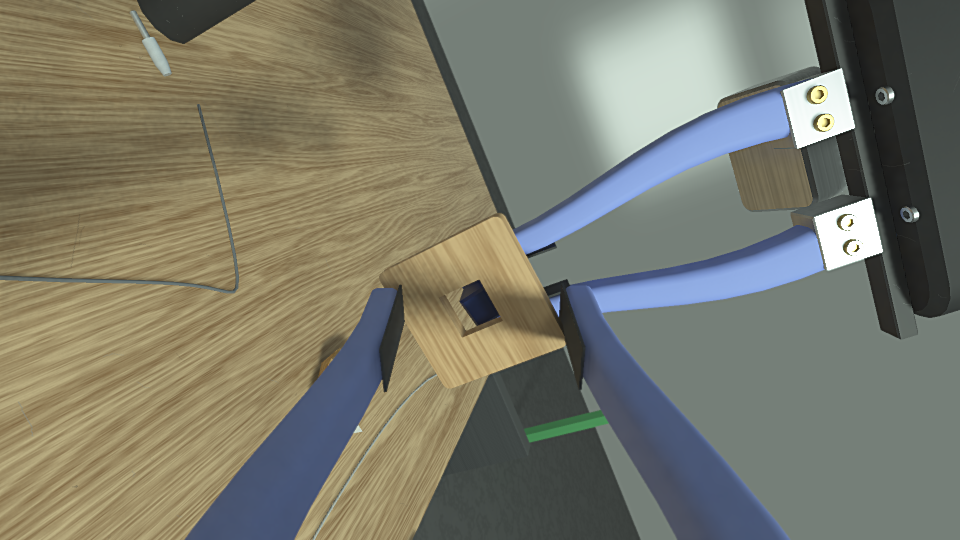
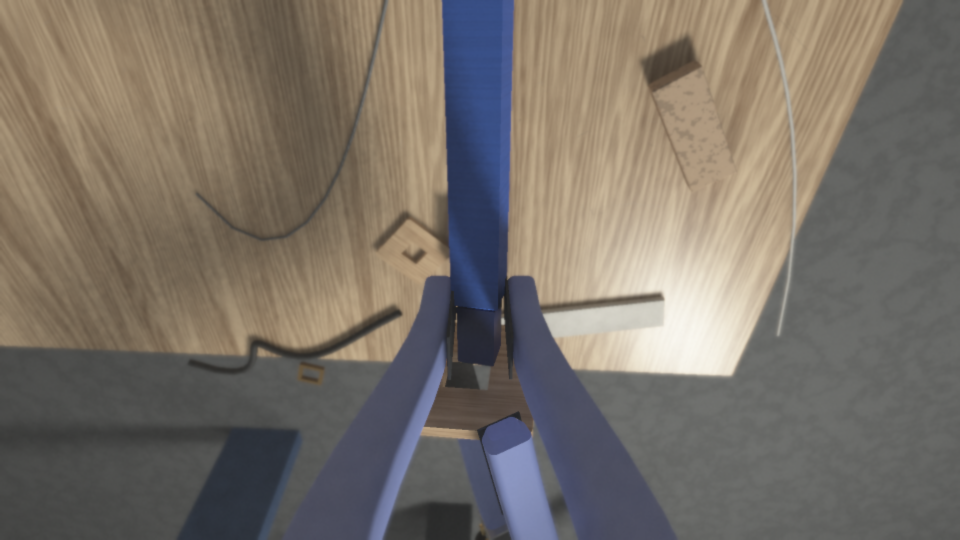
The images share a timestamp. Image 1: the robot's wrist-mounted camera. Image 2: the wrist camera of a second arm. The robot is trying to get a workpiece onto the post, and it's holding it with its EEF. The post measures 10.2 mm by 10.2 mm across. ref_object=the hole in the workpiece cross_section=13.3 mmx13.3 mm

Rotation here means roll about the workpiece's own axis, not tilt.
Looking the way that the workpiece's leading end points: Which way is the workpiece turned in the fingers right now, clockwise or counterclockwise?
counterclockwise
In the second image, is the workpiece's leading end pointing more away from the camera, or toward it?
toward
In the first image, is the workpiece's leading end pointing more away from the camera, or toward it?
away
